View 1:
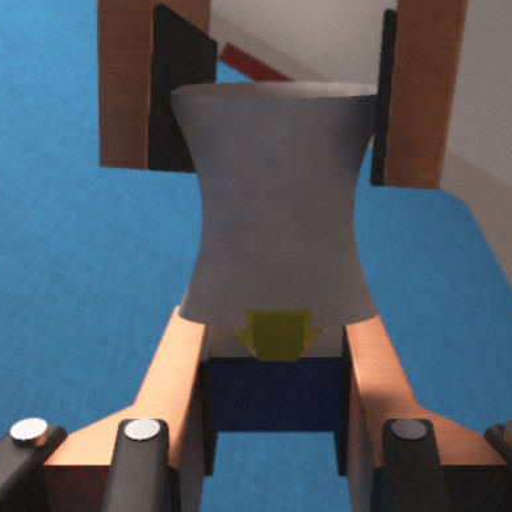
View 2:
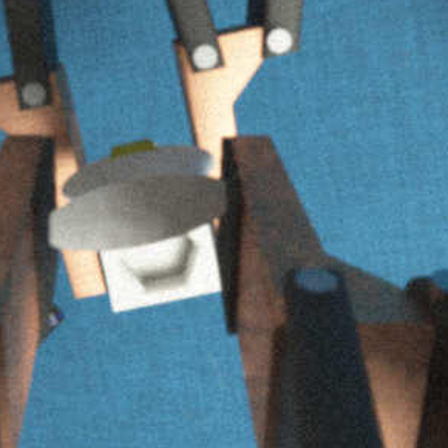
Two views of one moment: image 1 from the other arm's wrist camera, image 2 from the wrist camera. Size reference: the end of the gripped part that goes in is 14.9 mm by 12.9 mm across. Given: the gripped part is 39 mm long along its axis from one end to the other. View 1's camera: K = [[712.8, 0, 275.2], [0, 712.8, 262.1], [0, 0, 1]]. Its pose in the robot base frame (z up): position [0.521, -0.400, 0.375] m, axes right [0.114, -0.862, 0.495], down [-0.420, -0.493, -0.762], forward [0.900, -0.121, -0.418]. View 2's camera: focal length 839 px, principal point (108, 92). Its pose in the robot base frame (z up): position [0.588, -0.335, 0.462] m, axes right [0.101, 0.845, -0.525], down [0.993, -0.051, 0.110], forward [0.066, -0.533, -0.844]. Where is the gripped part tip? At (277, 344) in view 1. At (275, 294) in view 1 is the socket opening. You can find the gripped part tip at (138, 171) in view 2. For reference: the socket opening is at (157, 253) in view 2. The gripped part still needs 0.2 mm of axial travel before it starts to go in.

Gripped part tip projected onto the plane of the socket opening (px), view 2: (138, 170)
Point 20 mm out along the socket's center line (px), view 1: (275, 187)

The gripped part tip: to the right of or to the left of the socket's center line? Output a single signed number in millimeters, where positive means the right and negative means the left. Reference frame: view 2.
-4

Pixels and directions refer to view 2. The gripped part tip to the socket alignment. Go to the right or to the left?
Right
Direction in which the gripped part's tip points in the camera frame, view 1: [0.00, 0.91, 0.42]
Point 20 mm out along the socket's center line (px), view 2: (160, 282)
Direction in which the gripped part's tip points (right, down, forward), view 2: [0.03, -0.07, 1.00]
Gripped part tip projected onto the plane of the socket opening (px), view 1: (277, 345)

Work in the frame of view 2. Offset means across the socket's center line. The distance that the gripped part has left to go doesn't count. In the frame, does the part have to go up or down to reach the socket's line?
It has to go down in the frame.

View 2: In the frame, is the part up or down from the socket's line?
It's up from the line in the frame.
